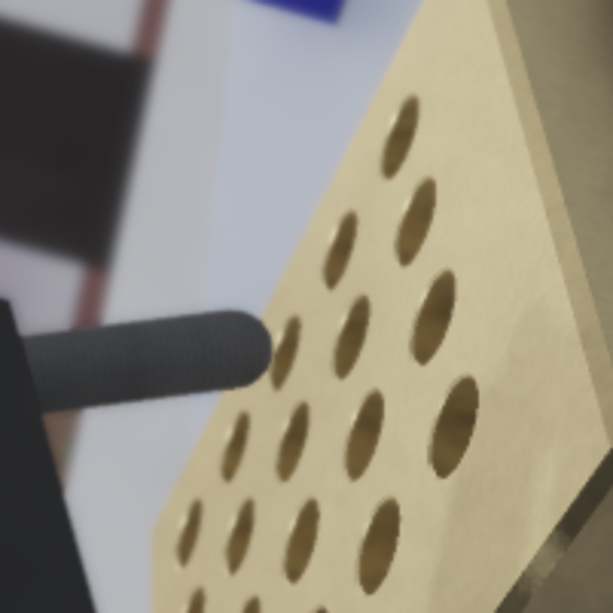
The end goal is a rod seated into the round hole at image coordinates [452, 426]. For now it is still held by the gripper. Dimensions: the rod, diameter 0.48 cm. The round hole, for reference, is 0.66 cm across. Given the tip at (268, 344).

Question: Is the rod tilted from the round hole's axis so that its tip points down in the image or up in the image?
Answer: Up
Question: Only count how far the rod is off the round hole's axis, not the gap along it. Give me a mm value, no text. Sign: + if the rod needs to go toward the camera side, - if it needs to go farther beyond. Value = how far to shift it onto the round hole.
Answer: -5
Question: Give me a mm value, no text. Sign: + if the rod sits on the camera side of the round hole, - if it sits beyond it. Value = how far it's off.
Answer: 5
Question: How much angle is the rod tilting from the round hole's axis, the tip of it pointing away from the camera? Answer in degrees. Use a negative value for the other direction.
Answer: +10
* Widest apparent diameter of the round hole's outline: 105 px
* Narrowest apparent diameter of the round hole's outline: 40 px
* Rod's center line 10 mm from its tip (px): (109, 364)
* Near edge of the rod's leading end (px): (276, 345)
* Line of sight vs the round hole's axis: 69°
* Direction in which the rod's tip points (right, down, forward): [0.98, -0.12, 0.18]
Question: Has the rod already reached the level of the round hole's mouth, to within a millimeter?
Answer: No
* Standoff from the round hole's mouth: 0.014 m
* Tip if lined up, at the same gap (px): (237, 366)
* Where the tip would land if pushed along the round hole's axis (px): (494, 407)
